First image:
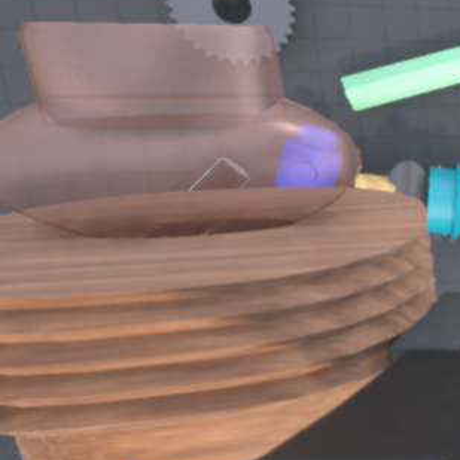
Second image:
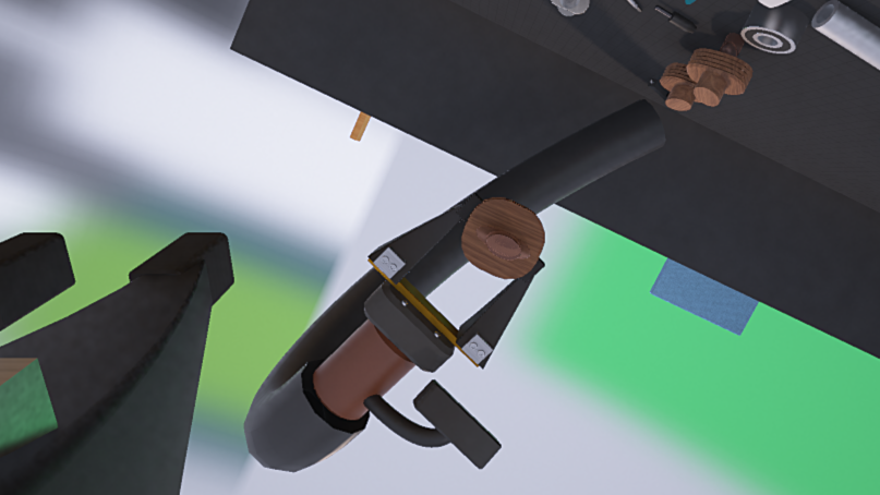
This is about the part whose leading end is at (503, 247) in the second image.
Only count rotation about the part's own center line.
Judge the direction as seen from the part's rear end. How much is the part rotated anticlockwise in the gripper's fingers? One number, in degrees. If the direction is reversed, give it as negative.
-19
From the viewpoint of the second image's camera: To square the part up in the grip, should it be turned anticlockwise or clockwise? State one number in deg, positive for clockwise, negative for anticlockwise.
+19
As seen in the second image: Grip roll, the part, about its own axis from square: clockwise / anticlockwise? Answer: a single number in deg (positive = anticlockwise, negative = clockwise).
+19
